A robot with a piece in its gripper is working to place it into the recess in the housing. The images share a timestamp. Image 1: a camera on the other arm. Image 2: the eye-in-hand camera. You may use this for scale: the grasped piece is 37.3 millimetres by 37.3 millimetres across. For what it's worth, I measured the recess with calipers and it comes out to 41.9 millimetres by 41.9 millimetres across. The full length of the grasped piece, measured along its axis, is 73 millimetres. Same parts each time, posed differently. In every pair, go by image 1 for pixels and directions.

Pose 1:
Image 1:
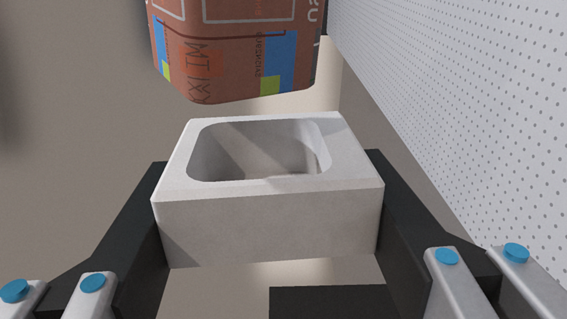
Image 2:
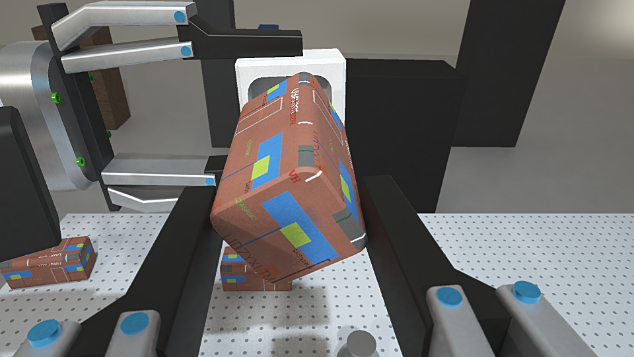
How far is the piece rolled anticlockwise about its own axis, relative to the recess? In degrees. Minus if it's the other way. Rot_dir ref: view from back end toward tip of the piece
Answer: 29

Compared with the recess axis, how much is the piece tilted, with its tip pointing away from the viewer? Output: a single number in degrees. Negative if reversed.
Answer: 4

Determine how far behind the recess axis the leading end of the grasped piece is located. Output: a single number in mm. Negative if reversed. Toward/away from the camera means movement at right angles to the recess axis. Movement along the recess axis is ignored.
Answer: 1.3

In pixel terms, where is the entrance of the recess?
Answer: (259, 144)

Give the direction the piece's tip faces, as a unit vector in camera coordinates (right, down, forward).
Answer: [-0.07, 0.85, 0.52]

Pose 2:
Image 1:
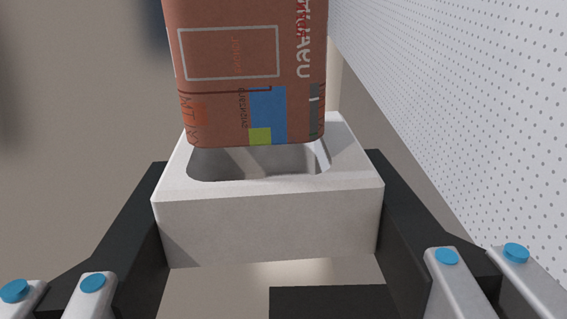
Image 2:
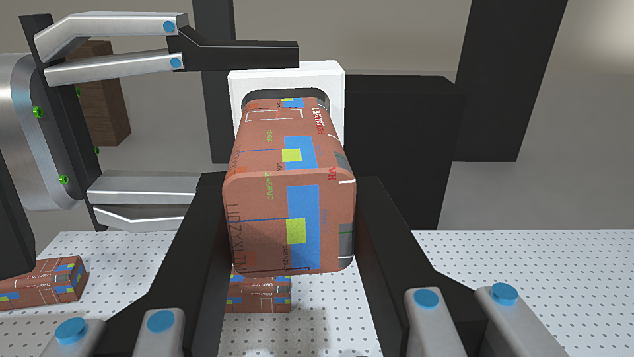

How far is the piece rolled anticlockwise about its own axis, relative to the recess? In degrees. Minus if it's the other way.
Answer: 0

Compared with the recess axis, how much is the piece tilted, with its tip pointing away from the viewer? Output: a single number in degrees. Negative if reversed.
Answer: 0

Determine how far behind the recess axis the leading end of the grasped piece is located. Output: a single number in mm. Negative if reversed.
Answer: -0.5

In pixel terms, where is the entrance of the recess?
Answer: (259, 144)

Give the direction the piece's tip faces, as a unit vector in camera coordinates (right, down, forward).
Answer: [0.03, 0.88, 0.48]

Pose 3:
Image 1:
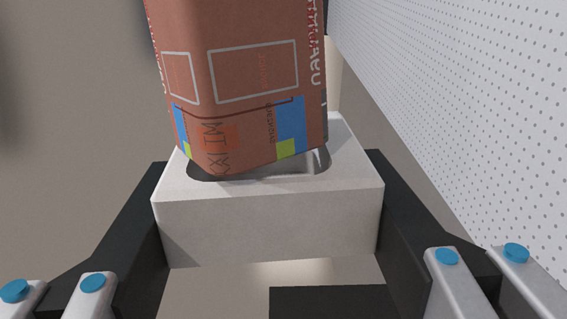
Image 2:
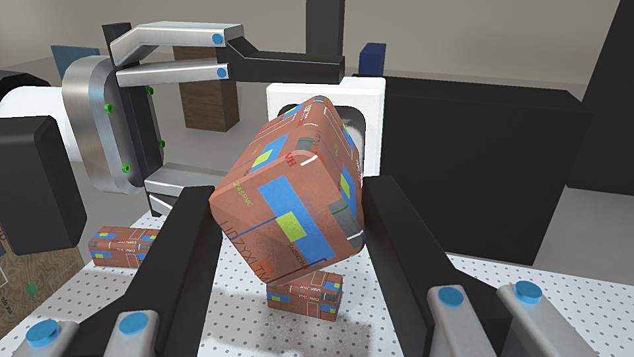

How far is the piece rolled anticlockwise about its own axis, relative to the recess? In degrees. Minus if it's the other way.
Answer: 29

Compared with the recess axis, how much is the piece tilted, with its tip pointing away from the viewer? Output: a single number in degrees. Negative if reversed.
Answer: -7

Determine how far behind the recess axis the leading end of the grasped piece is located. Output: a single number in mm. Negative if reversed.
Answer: -4.6

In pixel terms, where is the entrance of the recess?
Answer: (259, 144)

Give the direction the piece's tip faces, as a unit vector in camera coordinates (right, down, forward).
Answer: [0.09, 0.92, 0.38]
